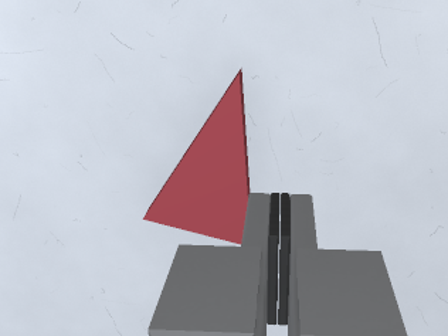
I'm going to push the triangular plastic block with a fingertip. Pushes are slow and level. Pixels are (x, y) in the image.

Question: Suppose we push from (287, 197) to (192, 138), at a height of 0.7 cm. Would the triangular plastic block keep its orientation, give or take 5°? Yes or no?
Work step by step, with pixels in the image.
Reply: In the image, it goes mostly left.
The center of mass is at (212, 178).
The push's line passes above the center of mass.
Pushing left, above the center of mass, turns it counterclockwise.
Answer: No
